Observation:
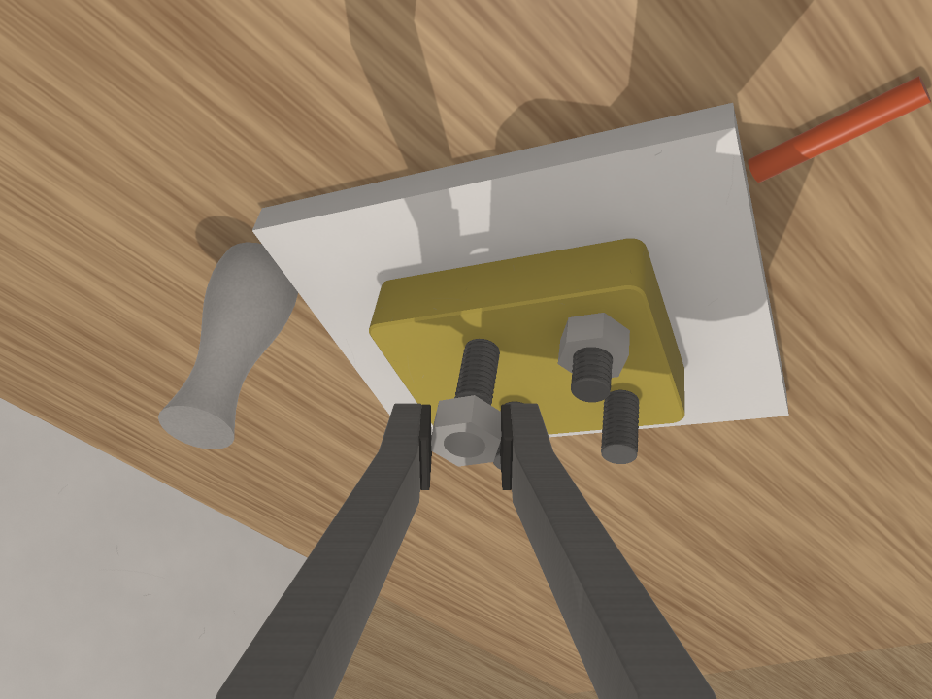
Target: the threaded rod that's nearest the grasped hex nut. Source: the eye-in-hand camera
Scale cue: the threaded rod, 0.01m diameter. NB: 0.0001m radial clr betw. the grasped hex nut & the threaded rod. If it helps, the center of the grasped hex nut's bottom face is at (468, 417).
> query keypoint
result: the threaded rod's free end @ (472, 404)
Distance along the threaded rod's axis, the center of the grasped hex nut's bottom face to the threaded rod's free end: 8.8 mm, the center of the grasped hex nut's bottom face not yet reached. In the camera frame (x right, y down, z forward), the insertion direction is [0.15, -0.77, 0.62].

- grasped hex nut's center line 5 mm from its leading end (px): (466, 433)
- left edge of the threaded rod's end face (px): (454, 401)
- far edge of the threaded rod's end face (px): (470, 414)
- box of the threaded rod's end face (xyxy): [454, 393, 490, 415]
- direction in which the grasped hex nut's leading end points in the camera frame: [0.11, -0.73, 0.68]
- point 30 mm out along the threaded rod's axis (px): (454, 506)
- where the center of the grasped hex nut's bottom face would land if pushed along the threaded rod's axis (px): (473, 389)
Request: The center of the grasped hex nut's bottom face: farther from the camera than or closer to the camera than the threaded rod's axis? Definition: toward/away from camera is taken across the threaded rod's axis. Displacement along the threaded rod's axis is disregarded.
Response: closer
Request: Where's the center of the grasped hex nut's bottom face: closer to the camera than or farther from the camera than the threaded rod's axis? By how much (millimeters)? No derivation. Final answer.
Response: 6.7 mm closer
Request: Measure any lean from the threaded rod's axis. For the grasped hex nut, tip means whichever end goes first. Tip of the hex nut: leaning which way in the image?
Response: Left
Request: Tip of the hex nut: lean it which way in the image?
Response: Right
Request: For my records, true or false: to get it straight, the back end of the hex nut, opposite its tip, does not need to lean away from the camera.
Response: False
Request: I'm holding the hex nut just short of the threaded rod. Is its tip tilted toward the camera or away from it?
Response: Away from the camera.
